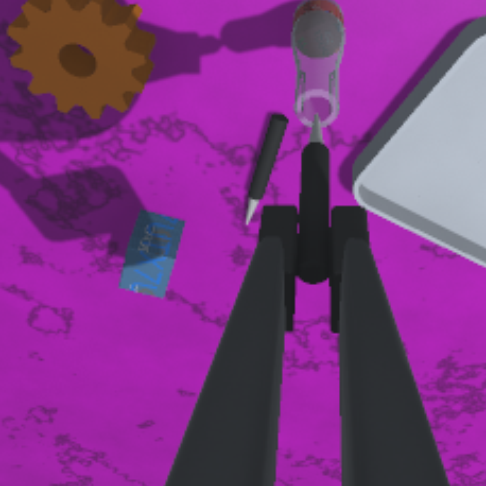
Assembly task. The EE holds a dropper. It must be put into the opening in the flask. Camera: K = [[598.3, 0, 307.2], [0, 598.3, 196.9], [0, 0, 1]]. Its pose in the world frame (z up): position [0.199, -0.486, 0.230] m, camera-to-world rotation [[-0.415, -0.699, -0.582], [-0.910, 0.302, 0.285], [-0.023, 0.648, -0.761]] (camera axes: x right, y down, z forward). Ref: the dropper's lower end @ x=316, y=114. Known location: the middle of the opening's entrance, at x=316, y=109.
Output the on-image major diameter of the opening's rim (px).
31
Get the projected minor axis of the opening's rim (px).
26
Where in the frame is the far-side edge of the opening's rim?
x=316, y=122
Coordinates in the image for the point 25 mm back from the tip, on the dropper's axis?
x=315, y=162
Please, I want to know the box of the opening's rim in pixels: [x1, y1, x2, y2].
[301, 96, 331, 122]
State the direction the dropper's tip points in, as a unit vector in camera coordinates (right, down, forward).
[0.02, -0.65, 0.76]
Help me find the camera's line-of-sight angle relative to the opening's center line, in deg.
32.1
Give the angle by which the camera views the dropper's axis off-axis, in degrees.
32.5
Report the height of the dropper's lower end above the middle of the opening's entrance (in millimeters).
1.3
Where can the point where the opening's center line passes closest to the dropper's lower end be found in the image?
x=316, y=111
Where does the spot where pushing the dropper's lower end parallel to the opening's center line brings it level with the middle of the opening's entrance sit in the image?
x=316, y=112
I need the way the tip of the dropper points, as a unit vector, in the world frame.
[0.00, 0.00, -1.00]
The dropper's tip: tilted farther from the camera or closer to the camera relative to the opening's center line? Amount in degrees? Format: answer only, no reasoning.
0.0°
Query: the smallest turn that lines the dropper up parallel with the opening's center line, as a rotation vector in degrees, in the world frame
[0, 0, 0]
